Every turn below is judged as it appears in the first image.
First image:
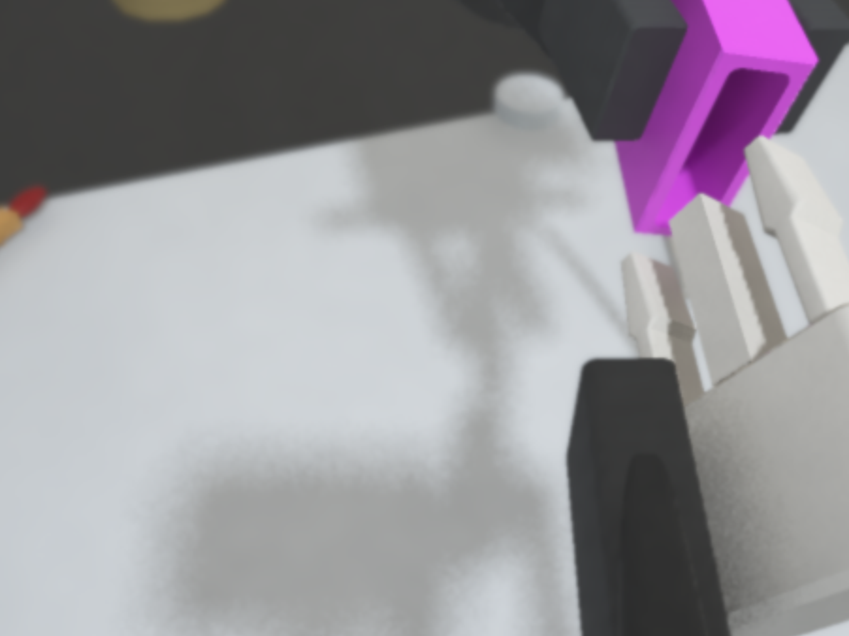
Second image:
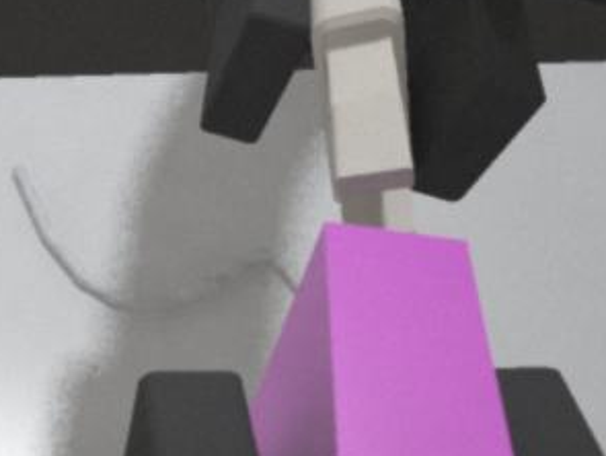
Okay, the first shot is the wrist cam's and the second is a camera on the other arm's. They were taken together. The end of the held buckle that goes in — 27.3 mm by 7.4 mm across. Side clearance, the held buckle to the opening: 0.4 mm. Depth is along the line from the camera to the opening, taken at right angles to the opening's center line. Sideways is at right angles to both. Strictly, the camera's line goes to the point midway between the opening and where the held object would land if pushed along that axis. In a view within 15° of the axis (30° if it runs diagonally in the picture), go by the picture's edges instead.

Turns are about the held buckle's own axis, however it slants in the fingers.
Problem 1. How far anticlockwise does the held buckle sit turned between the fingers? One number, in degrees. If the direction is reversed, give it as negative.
-31
